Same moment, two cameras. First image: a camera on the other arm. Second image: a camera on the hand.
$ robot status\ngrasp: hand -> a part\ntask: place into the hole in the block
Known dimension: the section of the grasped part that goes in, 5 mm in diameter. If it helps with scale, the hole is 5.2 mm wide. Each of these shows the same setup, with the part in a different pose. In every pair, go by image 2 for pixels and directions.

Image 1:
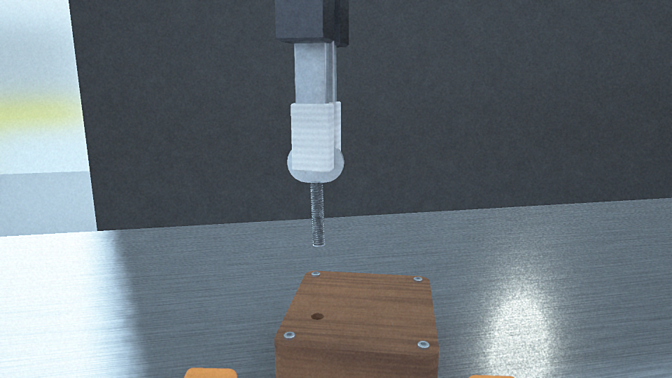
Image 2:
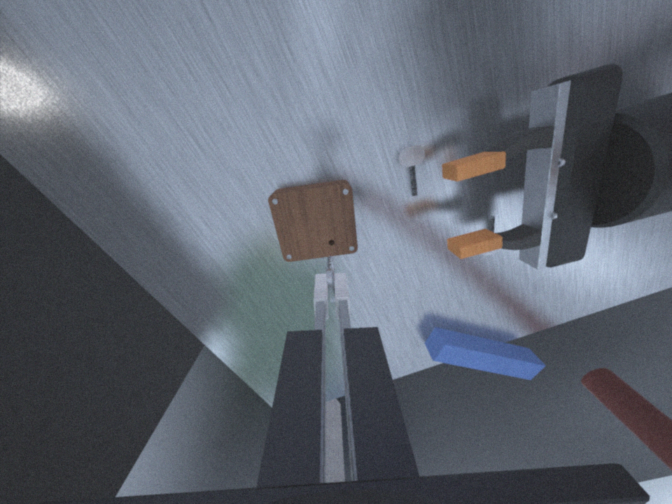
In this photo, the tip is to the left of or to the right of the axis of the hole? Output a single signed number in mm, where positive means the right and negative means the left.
-1.4
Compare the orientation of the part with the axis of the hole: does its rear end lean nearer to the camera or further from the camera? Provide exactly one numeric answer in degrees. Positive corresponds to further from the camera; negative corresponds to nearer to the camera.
2
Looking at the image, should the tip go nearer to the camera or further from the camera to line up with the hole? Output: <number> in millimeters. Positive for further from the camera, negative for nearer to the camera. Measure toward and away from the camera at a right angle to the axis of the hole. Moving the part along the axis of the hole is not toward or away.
0.6
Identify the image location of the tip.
(330, 258)
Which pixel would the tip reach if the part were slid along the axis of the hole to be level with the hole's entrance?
(329, 242)

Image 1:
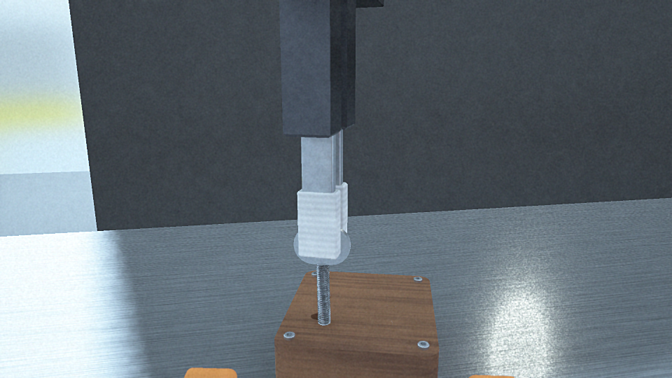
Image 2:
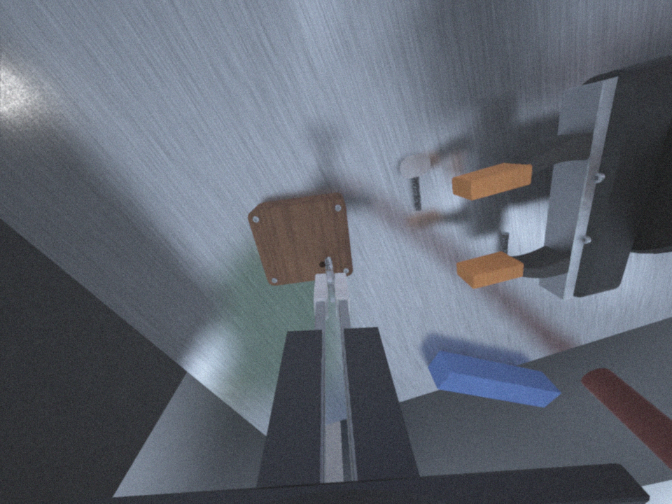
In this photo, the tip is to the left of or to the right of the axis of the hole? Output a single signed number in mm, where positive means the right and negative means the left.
4.2
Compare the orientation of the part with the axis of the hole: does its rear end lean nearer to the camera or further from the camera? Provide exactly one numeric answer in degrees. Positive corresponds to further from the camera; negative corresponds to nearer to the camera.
0
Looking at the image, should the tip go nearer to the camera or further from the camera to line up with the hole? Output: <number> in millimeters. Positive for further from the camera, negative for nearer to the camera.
4.2
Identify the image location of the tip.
(328, 259)
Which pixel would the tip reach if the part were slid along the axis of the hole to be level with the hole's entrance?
(328, 259)

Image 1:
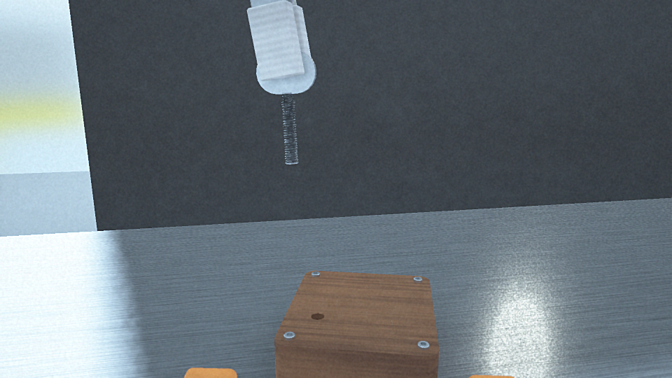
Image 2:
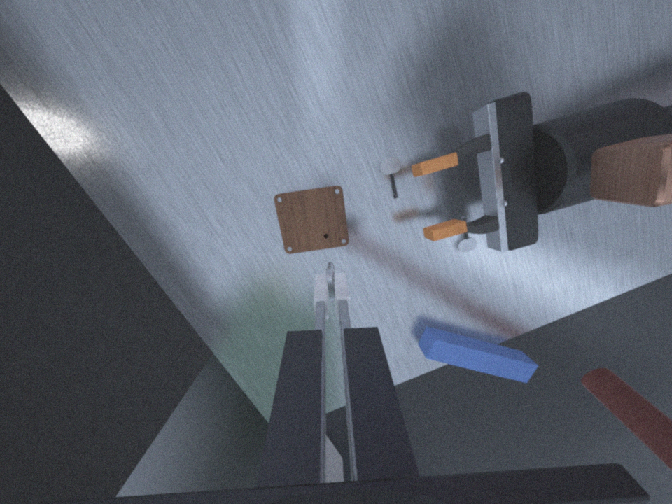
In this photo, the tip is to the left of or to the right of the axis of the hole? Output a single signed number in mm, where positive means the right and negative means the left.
3.4
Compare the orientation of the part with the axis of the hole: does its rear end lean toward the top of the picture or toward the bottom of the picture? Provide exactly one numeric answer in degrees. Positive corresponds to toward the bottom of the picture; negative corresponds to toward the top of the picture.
2
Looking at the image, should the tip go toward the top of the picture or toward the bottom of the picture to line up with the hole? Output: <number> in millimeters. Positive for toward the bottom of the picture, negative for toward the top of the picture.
-8.0
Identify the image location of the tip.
(330, 265)
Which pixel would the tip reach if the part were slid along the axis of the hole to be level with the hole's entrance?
(329, 243)

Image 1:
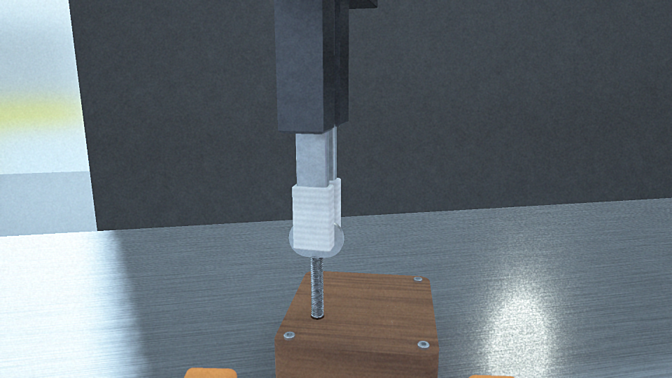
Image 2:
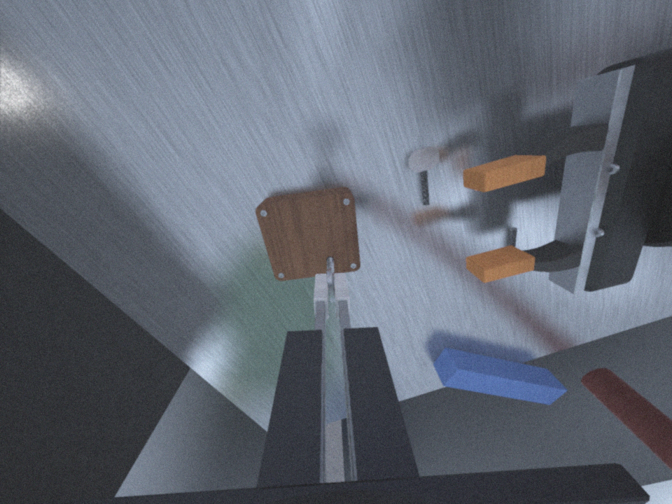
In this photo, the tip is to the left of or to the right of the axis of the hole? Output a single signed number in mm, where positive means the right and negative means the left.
0.0
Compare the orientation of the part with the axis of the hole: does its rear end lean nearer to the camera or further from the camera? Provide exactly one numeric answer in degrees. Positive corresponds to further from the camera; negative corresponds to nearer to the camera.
0
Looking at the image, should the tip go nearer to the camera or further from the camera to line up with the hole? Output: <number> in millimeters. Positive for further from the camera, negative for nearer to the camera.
0.0
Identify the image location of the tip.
(330, 259)
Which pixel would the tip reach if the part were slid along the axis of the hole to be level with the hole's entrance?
(330, 259)
